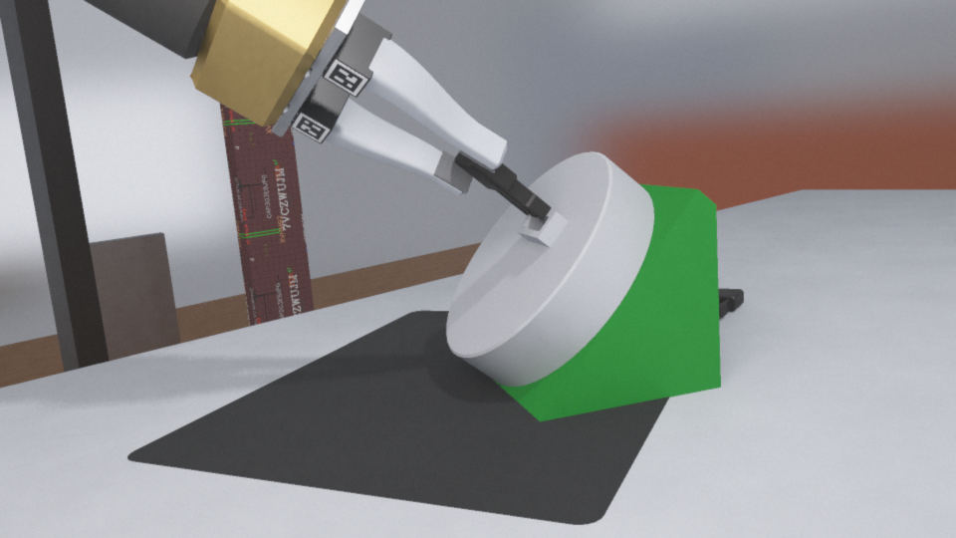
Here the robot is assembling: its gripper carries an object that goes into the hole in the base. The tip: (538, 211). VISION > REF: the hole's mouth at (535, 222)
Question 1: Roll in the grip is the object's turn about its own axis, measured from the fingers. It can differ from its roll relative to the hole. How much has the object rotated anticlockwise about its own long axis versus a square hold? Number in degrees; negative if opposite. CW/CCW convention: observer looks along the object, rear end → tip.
-27

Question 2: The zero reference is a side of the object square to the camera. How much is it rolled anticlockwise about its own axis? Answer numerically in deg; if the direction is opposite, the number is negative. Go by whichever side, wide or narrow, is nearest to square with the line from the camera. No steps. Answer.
10

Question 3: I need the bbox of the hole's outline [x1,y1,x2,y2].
[522, 212, 549, 231]

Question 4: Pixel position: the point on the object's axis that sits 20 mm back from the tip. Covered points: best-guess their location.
(509, 188)

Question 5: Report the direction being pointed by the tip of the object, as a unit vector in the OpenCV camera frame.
[0.74, 0.54, 0.40]

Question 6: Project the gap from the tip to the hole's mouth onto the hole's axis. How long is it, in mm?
1.8 mm

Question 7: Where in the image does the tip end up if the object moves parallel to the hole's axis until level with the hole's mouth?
(541, 213)

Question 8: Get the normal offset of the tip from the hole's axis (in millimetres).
5.2
